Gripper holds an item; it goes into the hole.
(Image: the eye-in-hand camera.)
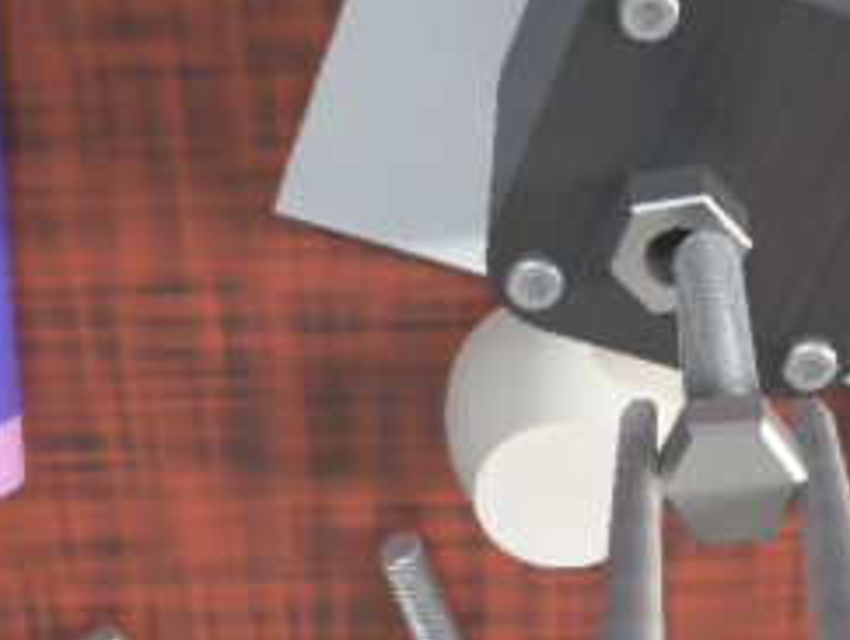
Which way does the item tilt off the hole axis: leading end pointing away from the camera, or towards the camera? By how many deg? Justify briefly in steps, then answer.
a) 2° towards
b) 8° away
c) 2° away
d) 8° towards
If it were straight, the item would be seen about 33° from end-on
It's seen about 25° from end-on
Its back end leans 33 - 25 = 8° towards the camera, so its leading end points away from the camera
Final answer: b

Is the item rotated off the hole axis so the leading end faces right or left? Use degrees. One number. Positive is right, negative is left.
1

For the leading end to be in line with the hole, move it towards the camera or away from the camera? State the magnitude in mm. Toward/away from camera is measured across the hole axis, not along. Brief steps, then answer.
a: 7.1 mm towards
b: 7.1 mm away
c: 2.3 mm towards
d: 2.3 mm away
Leading end at [707, 260], hole at [678, 258]
Gap along the axis ≈ 4.4 mm
Pushed straight in, it lands at [703, 234]
Its miss has a component of 21.0 px towards the camera
Scale that way ≈ 9.28 px/mm
Offset = 21.0 / 9.28 = 2.3 mm
Final answer: d
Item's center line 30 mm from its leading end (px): [725, 433]
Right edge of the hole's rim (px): [713, 254]
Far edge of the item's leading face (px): [710, 290]
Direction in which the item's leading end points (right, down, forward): [-0.01, -0.26, 0.97]
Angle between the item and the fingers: 13°
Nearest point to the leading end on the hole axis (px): [681, 285]
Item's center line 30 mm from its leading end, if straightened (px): [735, 485]
